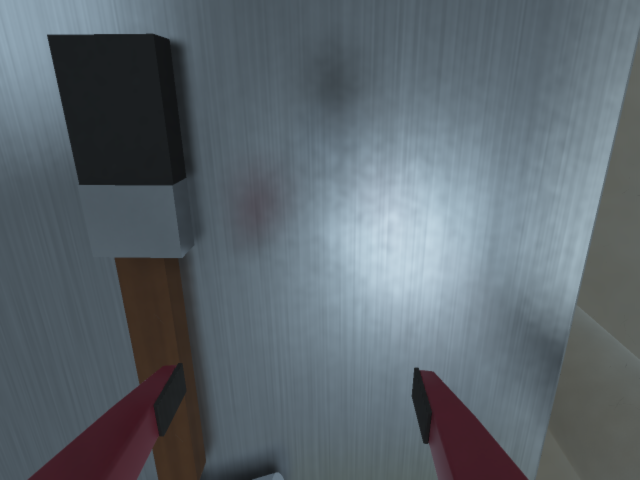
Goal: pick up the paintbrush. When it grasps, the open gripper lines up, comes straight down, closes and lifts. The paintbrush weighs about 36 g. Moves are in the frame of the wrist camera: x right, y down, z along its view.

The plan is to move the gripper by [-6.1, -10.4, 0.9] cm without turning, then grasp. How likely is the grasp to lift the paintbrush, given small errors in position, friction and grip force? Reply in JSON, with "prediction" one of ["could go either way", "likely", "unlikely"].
{"prediction": "could go either way"}

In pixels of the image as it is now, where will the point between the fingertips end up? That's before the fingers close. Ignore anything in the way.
[94, 19]

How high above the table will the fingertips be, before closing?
0.9 cm

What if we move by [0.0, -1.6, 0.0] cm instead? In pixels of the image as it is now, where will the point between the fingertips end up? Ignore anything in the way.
[299, 320]

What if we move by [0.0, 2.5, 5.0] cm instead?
[304, 398]
